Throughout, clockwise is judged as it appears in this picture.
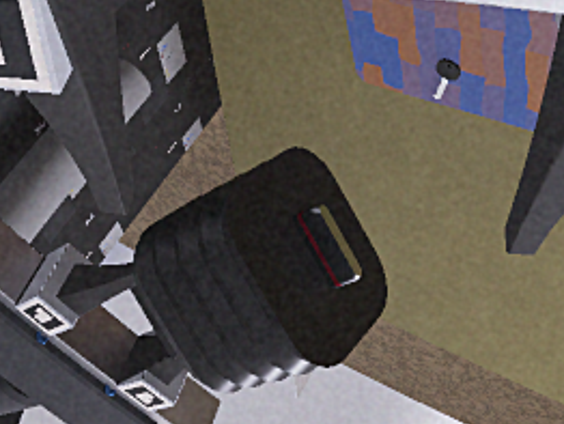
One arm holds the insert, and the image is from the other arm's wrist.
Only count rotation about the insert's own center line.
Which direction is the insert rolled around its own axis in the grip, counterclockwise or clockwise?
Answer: Clockwise
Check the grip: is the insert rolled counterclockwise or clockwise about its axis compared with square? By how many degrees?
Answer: 24 degrees clockwise
